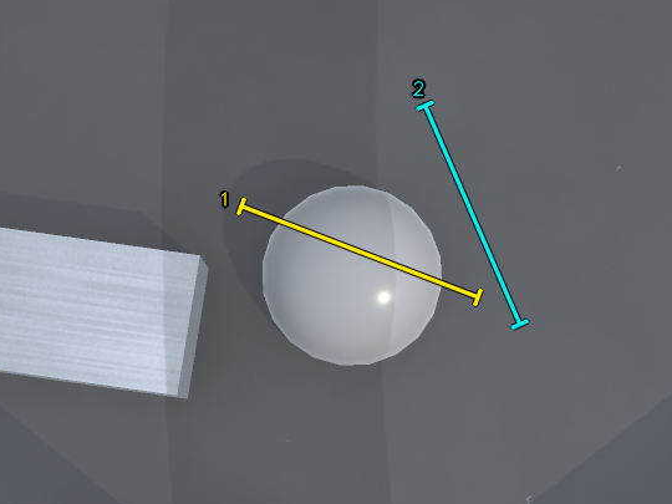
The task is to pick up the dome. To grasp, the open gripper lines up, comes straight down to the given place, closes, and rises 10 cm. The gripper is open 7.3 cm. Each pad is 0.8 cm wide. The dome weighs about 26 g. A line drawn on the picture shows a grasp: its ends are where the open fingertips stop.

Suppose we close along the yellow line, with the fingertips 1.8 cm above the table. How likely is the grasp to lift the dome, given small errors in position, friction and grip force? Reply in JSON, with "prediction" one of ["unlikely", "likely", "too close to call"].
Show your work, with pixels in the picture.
Open fingertips: (241, 206) and (477, 297)
Way in: clear.
The fingers overlap it by 0.9 cm from their tips.
They meet a corner or a slope.
That's too steep for friction to hold.
Answer: {"prediction": "unlikely"}
